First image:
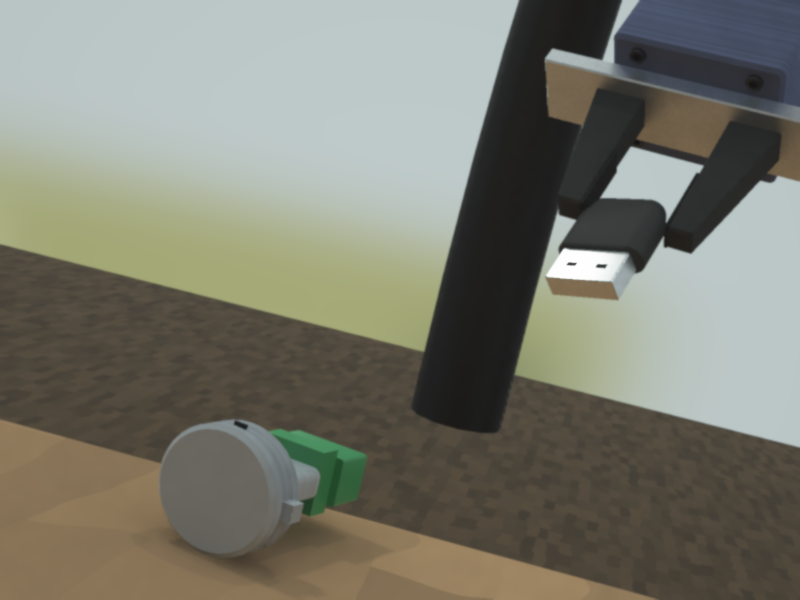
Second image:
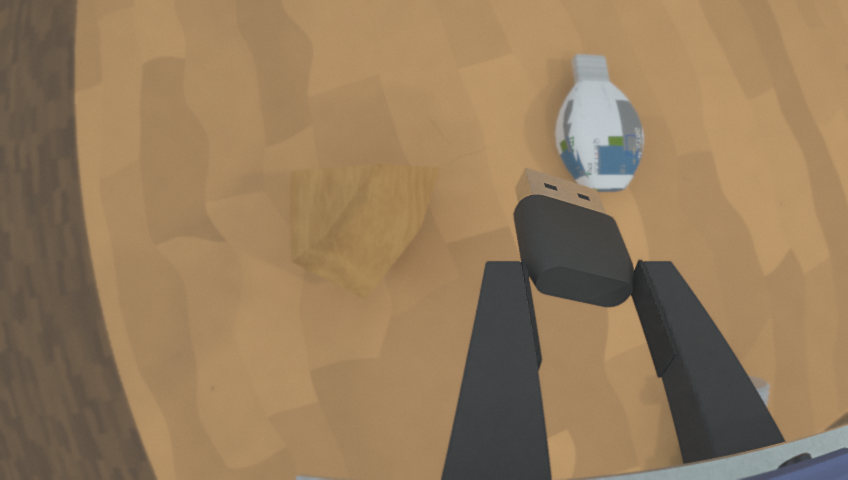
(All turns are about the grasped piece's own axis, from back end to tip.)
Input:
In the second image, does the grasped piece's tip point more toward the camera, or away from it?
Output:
away

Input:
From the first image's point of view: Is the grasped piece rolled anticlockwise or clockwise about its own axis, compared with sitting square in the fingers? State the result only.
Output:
anticlockwise

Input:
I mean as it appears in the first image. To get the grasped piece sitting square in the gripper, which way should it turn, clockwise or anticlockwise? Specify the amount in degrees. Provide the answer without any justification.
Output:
clockwise, 17 degrees
